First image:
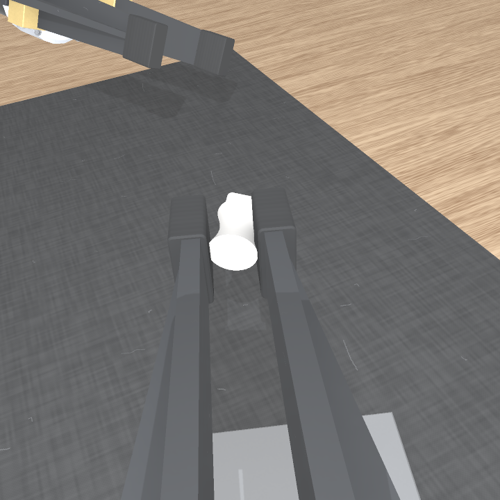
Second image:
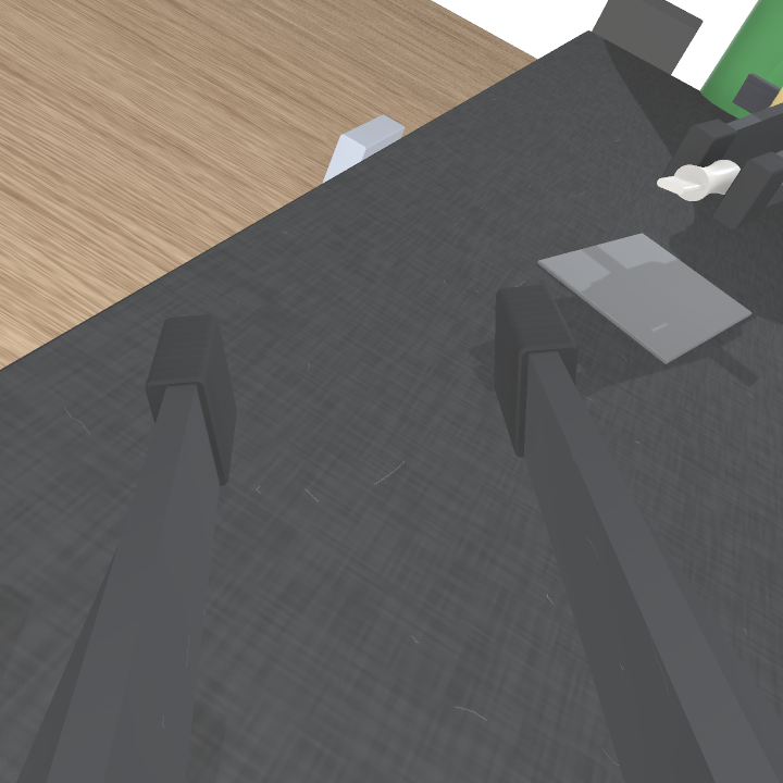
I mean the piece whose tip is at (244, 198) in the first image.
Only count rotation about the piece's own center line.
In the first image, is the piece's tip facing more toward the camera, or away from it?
away

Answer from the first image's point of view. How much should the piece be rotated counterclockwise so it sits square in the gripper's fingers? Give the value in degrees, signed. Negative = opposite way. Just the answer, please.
14
